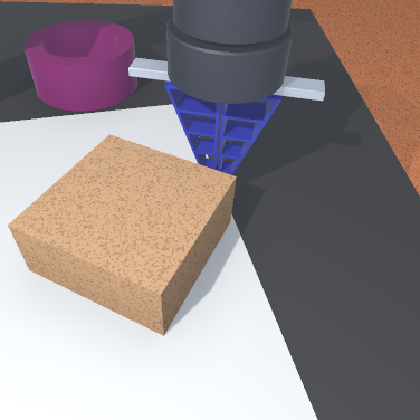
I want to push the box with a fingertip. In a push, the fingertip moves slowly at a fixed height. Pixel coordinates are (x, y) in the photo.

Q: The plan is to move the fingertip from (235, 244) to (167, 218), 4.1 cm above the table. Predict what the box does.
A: It slides along with almost no turn.
